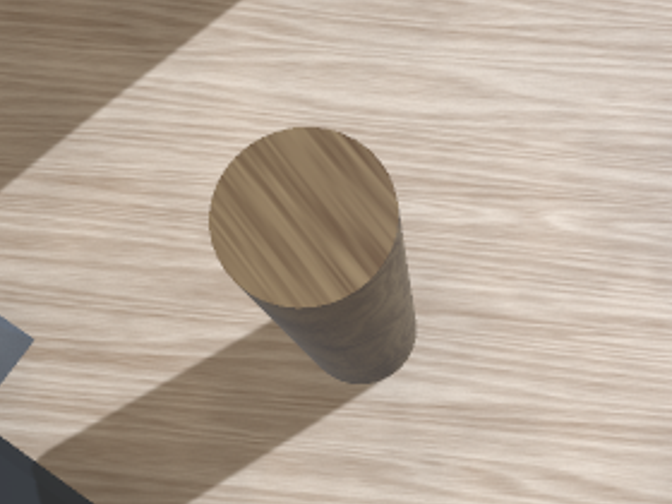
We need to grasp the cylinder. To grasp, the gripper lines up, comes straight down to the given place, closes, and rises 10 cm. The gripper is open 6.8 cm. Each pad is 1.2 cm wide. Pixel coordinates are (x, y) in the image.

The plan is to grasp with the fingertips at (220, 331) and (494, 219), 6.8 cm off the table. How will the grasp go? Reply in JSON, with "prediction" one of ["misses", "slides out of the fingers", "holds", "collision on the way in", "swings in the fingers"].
{"prediction": "holds"}
